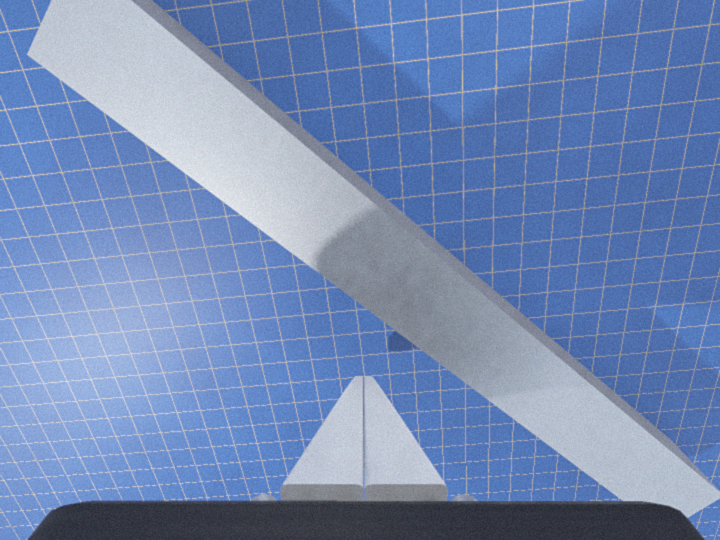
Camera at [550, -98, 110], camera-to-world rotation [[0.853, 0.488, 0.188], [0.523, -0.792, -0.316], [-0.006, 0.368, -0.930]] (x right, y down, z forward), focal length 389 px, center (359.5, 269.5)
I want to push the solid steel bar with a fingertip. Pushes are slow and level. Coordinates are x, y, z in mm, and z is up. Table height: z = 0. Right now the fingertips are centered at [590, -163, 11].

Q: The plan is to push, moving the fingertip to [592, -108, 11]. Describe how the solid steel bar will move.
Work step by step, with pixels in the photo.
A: The push goes from [363, 381] to [478, 238].
In the photo, it goes mostly up.
The center of mass is at [443, 303].
The push's line passes left of the center of mass.
Pushing up, left of the center of mass, turns it clockwise.
Answer: It slides, and turns clockwise by about 15° (seen from above).

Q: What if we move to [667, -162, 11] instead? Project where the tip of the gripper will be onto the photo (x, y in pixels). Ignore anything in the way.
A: [552, 475]
